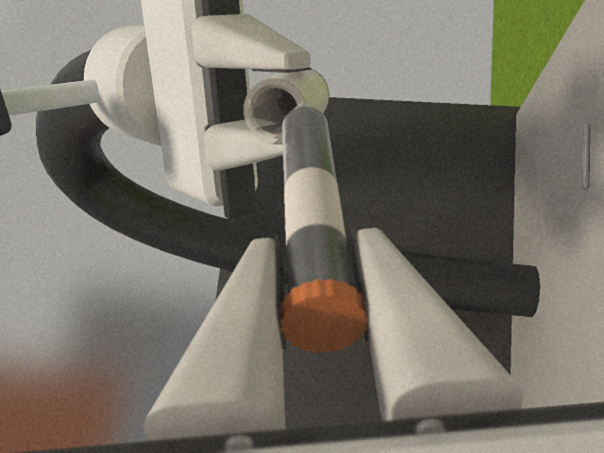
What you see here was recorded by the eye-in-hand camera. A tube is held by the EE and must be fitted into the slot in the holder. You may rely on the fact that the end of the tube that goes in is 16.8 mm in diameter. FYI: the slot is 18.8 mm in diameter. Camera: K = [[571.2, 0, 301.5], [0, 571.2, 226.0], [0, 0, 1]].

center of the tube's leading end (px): (303, 107)
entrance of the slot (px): (275, 112)
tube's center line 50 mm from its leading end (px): (310, 181)
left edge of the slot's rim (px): (252, 111)
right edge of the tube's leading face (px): (308, 107)
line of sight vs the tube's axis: 28°
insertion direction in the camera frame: [0.21, -0.34, 0.92]
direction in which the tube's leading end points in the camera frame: [-0.04, -0.64, 0.77]
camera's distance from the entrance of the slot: 23.4 cm
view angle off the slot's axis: 17°
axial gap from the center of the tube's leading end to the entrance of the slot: 4.0 mm
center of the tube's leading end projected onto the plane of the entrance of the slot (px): (305, 106)
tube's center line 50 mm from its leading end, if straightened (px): (269, 132)
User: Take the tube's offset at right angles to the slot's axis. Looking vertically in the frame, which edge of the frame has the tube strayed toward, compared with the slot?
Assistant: The top edge
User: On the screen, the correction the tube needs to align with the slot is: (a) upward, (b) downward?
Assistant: (b) downward
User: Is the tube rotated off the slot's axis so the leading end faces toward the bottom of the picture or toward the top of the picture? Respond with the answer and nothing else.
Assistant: up
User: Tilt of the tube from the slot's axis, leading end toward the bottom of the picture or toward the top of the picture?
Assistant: up
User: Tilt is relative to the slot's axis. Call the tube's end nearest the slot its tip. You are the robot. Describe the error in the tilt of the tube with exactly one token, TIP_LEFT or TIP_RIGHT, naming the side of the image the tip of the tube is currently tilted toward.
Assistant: TIP_LEFT
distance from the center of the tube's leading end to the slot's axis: 12.7 mm
